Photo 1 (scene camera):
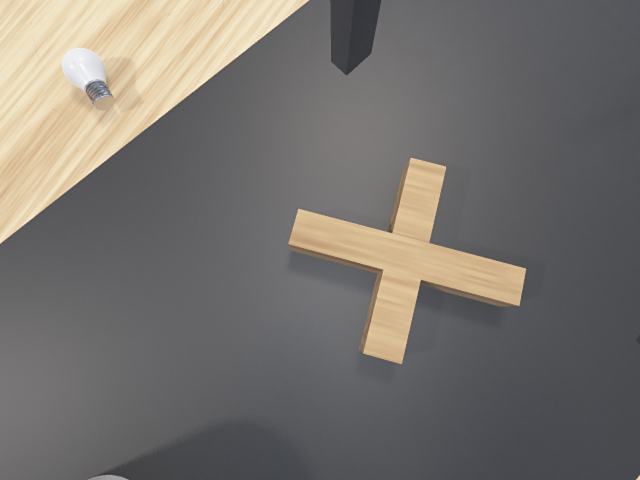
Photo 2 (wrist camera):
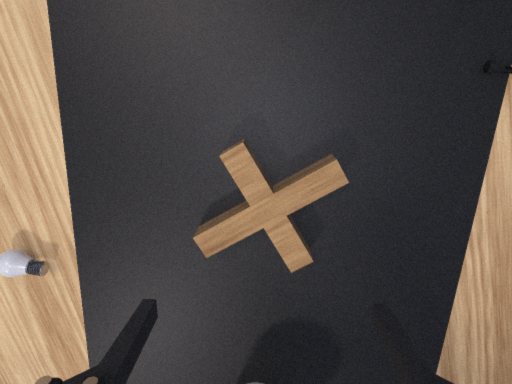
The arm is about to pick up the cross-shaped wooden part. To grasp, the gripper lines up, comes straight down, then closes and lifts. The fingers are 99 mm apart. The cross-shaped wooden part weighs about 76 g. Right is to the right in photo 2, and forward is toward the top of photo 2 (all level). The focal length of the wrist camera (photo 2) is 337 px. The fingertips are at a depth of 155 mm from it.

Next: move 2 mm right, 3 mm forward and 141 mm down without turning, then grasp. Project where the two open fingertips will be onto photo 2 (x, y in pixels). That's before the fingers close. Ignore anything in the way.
[209, 205] and [325, 206]

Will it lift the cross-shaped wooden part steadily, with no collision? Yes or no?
Yes

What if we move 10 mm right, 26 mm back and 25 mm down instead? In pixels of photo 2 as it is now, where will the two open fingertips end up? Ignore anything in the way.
[192, 321] and [371, 325]

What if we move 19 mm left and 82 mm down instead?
[166, 236] and [308, 238]
